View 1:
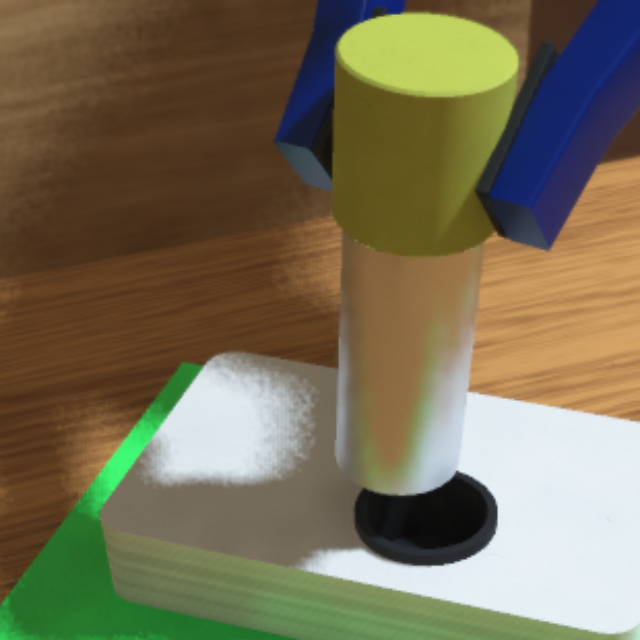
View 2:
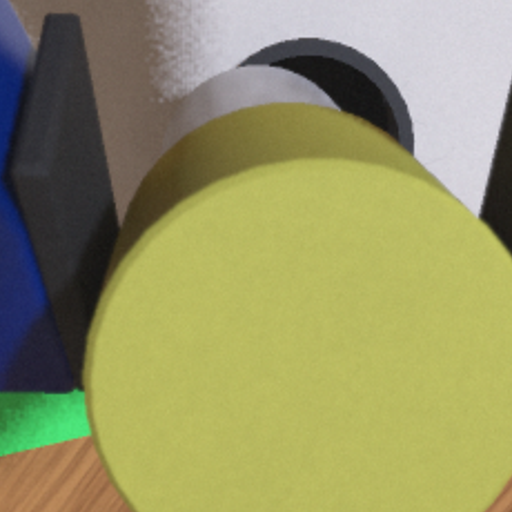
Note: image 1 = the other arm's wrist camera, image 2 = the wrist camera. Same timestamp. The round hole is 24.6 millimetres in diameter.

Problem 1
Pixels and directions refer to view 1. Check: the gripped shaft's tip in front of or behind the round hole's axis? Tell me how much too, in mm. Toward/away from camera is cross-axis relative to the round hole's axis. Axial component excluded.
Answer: 3.3 mm behind

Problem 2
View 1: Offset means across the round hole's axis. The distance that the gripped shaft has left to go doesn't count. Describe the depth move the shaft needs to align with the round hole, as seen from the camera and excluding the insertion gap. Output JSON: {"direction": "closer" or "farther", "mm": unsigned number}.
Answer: {"direction": "closer", "mm": 3.3}

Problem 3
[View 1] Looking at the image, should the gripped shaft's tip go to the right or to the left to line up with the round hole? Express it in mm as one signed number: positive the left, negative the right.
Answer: -5.9

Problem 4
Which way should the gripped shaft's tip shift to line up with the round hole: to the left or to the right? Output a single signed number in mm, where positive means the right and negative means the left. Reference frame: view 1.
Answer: 5.9

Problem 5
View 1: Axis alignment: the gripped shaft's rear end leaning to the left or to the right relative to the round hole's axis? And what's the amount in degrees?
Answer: 3° right

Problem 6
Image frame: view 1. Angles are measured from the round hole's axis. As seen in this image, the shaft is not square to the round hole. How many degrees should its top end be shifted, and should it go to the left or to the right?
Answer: 3 degrees, to the left

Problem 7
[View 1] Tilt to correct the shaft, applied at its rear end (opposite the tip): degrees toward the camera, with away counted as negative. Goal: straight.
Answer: -2°

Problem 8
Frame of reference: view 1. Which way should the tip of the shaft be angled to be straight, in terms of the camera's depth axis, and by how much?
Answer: Toward the camera, 2°
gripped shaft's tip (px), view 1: [397, 463]
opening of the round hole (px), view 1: [426, 509]
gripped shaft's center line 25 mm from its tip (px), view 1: [405, 351]
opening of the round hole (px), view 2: [308, 148]
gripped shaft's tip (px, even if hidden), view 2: [257, 161]
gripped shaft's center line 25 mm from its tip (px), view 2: [268, 203]
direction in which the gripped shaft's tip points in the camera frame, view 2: [-0.08, -0.31, 0.95]
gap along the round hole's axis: 8.5 mm
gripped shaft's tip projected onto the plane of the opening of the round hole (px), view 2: [257, 149]
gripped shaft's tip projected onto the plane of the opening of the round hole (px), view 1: [396, 498]

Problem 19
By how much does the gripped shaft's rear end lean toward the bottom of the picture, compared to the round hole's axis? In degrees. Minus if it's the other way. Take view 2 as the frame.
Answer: 0
